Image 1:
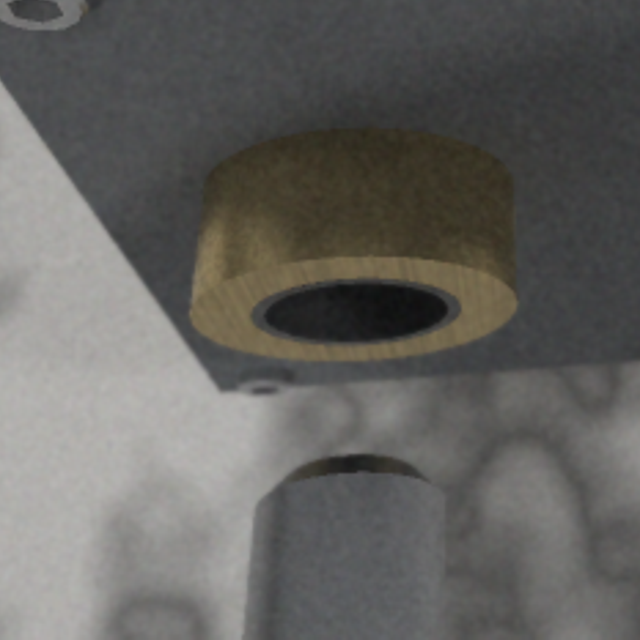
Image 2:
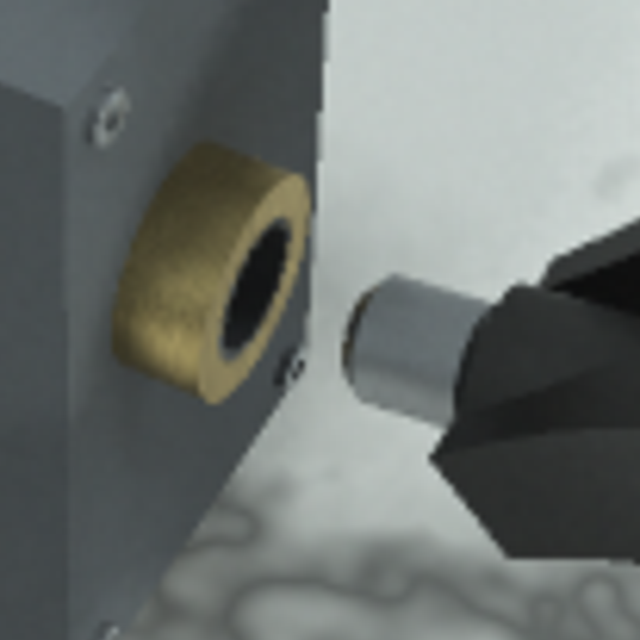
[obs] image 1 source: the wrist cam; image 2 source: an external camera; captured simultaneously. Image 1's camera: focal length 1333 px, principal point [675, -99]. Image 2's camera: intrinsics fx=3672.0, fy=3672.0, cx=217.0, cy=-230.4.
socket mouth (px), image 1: [357, 313]
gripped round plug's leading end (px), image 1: [352, 478]
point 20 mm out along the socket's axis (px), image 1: [346, 625]
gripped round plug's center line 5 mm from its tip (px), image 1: [348, 557]
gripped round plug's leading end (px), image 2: [362, 332]
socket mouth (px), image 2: [255, 289]
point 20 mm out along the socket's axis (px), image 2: [447, 368]
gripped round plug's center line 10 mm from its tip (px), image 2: [459, 362]
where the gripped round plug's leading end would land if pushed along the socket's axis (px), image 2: [255, 288]
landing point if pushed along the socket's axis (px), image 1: [358, 313]
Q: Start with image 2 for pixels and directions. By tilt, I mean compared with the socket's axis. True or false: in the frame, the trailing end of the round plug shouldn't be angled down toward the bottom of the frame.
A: False
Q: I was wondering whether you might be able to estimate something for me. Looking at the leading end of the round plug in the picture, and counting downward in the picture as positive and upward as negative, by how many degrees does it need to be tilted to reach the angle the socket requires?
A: -5°
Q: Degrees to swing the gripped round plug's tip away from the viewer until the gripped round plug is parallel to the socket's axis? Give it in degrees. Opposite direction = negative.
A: -6
